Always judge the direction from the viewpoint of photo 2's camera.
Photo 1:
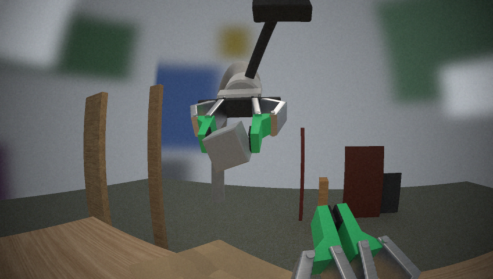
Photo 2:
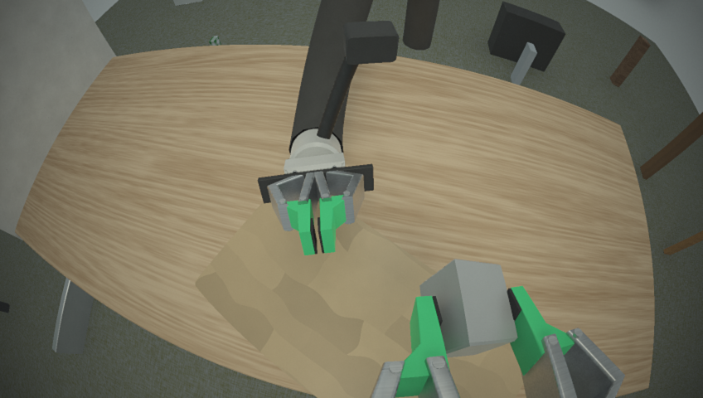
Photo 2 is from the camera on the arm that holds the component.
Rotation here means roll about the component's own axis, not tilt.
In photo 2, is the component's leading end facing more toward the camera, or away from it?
Away

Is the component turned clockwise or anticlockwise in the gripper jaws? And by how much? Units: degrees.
20° clockwise

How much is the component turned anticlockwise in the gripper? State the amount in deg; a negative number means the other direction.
-20
